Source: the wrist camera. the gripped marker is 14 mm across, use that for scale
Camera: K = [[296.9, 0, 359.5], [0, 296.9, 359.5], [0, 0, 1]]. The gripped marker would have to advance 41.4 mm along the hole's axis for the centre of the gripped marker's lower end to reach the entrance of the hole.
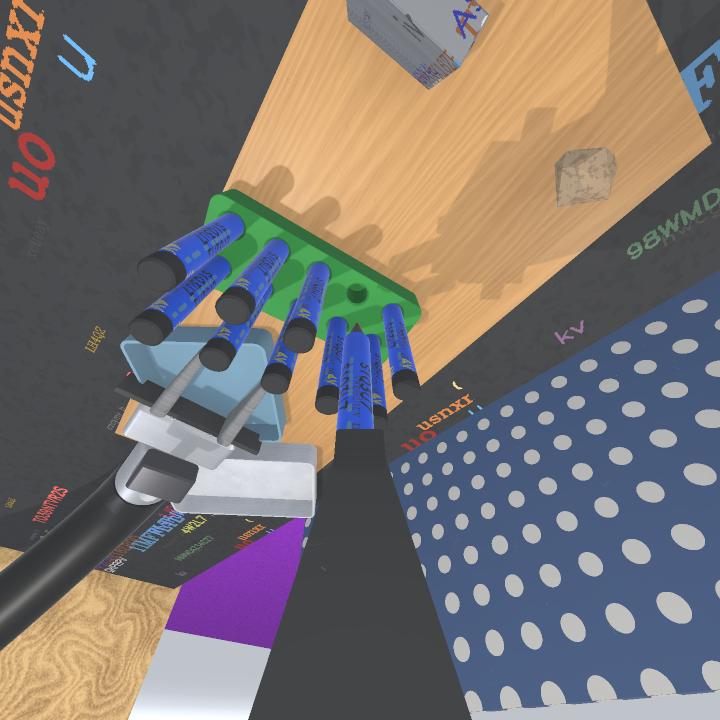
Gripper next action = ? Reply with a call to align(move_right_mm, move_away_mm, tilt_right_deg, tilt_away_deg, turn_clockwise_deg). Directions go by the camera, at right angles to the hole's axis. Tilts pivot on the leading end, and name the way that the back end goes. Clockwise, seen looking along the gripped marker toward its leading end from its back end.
align(-0.1, 0.0, 0, 0, 0)
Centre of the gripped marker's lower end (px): (356, 323)
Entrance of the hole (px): (357, 294)
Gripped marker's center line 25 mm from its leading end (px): (356, 347)
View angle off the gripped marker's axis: 29°
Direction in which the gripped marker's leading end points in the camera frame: [0.00, -0.59, 0.81]
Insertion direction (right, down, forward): [0.00, -0.59, 0.81]
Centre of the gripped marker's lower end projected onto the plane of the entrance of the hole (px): (357, 294)
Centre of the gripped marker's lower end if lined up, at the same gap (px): (356, 323)
